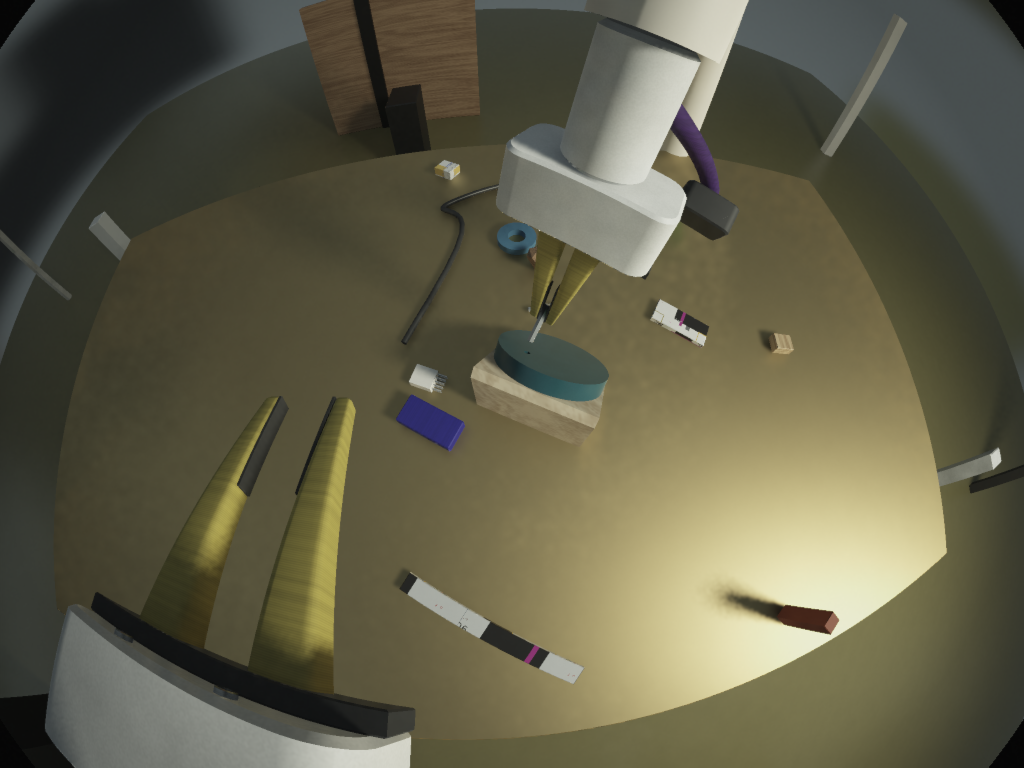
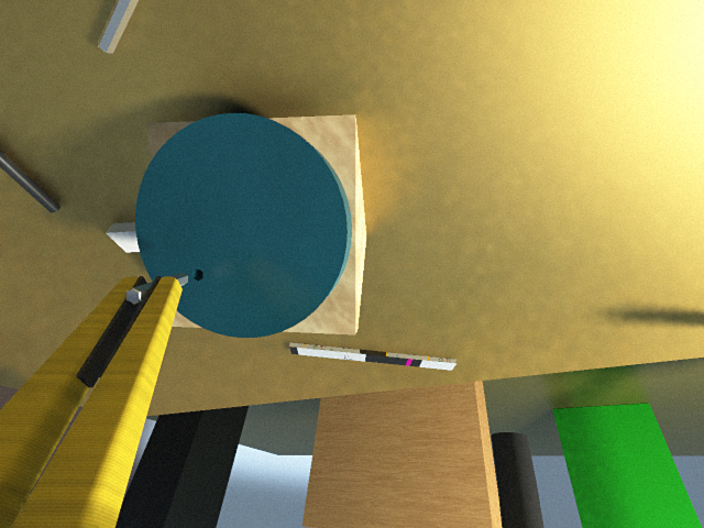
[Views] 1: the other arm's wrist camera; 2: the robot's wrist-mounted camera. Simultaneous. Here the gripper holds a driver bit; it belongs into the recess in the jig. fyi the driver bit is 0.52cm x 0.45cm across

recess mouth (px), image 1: [527, 352]
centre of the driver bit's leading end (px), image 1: [530, 341]
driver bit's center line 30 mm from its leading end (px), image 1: [547, 306]
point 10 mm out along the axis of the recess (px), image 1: [531, 340]
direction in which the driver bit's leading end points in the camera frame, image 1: [-0.41, 0.80, 0.43]
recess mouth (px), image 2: [197, 274]
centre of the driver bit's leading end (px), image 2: [182, 278]
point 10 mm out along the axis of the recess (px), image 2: [183, 279]
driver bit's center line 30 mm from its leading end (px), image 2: [135, 295]
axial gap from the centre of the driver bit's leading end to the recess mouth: 9 mm
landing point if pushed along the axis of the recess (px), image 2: [196, 274]
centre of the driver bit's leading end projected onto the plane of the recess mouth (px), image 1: [526, 352]
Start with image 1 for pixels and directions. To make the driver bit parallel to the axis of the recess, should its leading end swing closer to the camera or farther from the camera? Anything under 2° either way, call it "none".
none
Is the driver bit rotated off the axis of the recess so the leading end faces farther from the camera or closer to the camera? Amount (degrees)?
farther, 0.5°
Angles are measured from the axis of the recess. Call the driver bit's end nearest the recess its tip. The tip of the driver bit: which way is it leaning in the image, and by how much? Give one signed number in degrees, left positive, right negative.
7.7°
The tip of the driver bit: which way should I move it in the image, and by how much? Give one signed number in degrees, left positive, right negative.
-7.7°
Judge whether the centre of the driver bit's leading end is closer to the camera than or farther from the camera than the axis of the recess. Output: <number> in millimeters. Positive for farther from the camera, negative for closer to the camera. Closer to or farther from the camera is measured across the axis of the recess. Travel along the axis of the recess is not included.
0
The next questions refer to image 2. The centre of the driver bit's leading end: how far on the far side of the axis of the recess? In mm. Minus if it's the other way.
1
